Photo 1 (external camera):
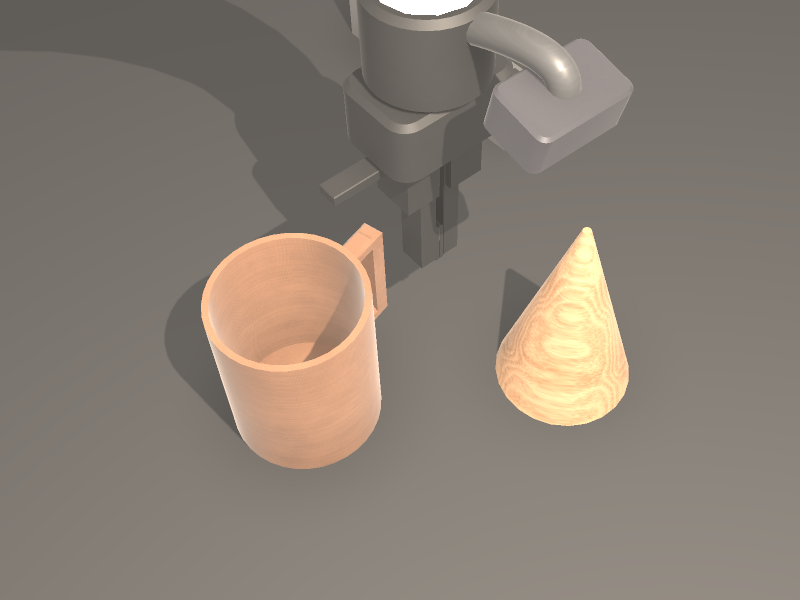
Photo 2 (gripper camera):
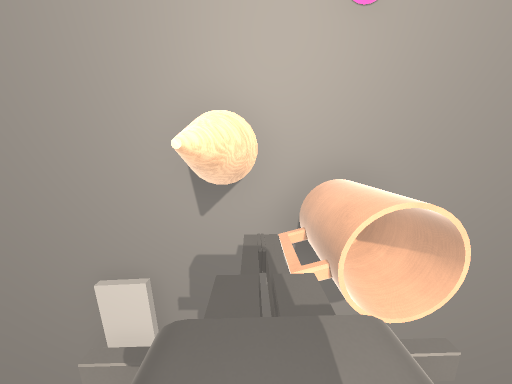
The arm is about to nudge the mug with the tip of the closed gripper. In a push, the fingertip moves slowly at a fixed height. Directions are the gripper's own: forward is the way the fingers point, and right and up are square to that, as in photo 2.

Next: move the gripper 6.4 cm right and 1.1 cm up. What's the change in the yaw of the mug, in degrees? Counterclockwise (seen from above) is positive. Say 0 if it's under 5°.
-13

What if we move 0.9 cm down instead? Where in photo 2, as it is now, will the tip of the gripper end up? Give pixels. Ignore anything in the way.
[260, 253]

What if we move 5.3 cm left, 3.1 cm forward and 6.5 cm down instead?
[206, 290]

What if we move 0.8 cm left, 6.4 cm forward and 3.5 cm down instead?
[251, 246]

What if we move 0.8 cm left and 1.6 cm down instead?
[250, 262]

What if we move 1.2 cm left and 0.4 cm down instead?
[245, 247]

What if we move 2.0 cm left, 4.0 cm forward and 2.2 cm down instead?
[239, 245]

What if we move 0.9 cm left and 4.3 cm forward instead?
[249, 223]

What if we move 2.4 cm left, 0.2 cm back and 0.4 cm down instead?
[228, 249]
